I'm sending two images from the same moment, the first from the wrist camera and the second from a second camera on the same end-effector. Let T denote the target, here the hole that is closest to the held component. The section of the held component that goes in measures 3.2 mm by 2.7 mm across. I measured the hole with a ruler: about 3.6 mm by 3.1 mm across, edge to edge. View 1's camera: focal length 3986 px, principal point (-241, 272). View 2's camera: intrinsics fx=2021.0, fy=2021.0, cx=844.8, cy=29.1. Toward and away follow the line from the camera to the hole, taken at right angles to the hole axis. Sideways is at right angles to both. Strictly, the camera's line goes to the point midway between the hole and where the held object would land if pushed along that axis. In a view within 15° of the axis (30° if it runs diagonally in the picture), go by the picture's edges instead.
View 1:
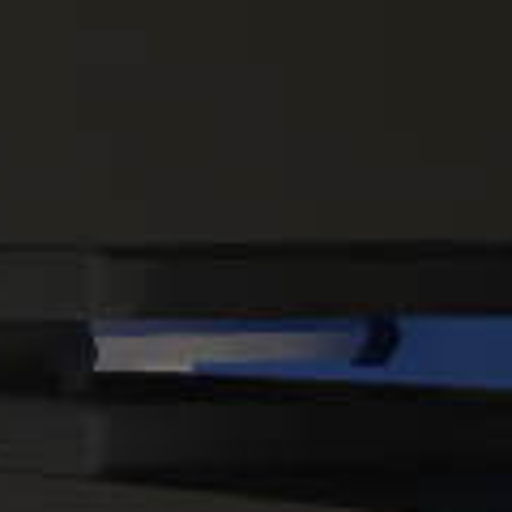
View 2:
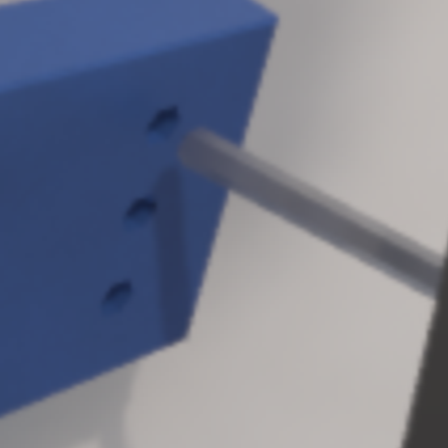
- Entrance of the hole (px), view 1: (371, 336)
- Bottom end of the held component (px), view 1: (344, 330)
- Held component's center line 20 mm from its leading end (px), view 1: (133, 335)
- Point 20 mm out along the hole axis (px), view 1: (179, 303)
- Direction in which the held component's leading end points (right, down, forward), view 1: [0.60, 0.00, 0.80]
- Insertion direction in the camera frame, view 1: [0.57, 0.09, 0.82]
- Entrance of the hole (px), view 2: (163, 125)
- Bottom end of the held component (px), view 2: (190, 144)
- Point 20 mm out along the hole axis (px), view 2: (353, 257)
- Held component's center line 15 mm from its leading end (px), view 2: (341, 226)
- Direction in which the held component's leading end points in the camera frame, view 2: [-0.86, -0.38, 0.34]
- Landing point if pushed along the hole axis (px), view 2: (163, 126)
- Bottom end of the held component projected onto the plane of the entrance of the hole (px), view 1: (369, 334)

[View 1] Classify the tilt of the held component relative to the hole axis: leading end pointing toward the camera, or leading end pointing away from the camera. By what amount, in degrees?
1° toward

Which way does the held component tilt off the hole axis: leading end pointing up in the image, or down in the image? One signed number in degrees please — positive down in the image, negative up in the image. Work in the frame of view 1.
-5

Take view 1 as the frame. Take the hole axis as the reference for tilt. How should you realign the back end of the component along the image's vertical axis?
Tilt it up
